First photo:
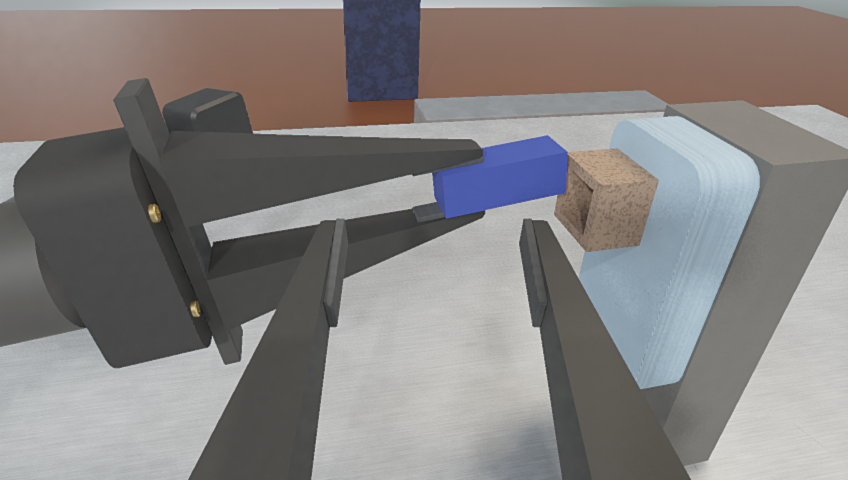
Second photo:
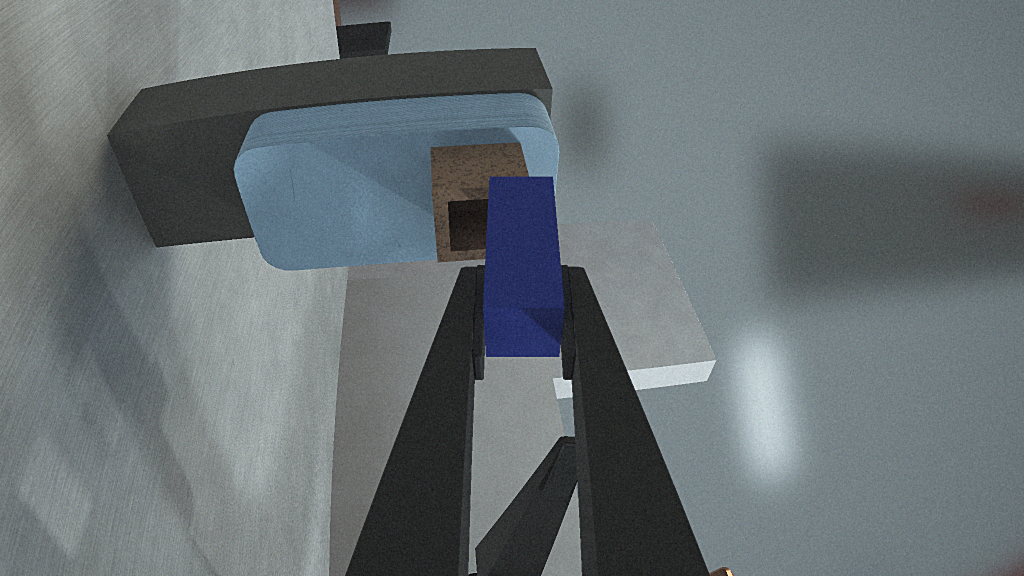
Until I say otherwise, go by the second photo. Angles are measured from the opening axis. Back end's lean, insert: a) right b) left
b
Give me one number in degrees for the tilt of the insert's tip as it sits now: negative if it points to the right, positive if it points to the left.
-7°
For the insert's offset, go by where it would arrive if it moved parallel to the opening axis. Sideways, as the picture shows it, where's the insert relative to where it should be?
Too far right
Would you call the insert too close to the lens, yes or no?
Yes
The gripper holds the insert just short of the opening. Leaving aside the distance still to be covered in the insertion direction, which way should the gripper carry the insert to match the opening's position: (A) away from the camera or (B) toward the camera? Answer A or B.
A
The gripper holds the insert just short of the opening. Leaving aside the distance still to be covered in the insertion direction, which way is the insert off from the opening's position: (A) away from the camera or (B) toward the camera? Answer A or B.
B
